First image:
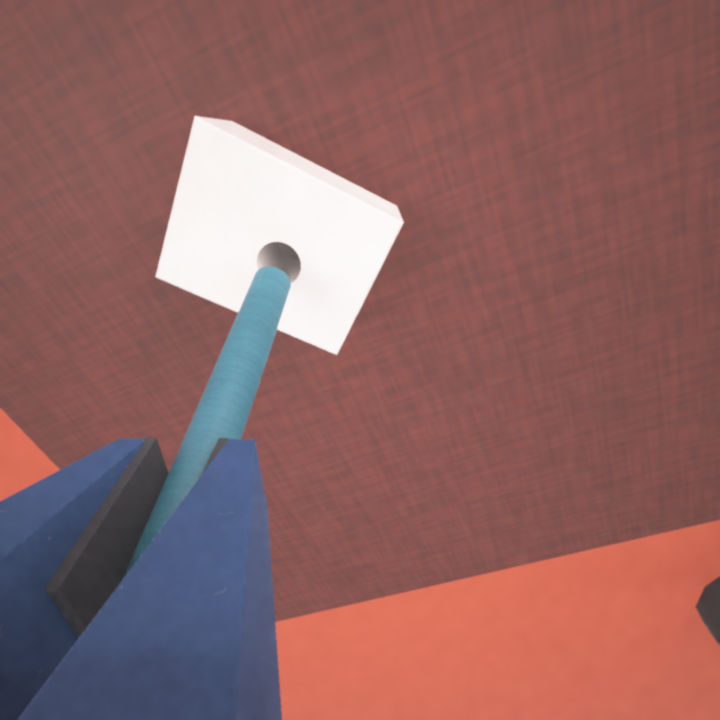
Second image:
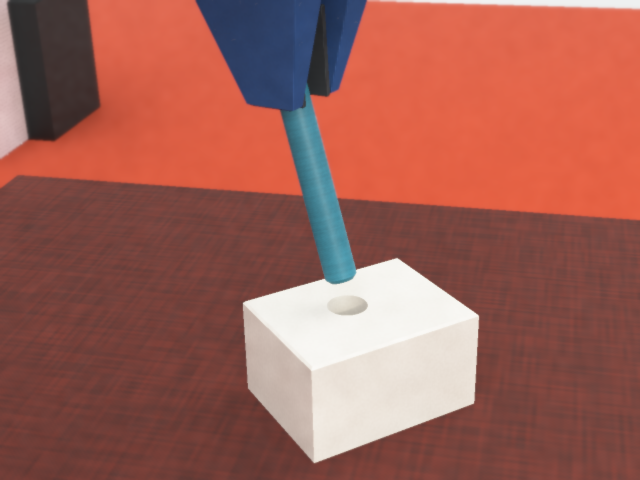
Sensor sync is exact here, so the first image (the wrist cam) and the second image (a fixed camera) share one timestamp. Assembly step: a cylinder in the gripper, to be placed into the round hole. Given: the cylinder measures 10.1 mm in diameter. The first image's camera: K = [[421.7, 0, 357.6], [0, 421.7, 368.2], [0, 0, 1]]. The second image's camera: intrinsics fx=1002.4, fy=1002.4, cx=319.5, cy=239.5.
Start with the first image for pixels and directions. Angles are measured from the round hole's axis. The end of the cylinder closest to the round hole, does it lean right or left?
It leans right.

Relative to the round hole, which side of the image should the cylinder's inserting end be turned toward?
Left

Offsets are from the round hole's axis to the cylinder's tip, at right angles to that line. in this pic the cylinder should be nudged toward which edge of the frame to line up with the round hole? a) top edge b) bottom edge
a

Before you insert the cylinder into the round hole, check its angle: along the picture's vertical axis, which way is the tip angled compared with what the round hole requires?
Up

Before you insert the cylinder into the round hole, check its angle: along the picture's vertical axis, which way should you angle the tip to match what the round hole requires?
Down
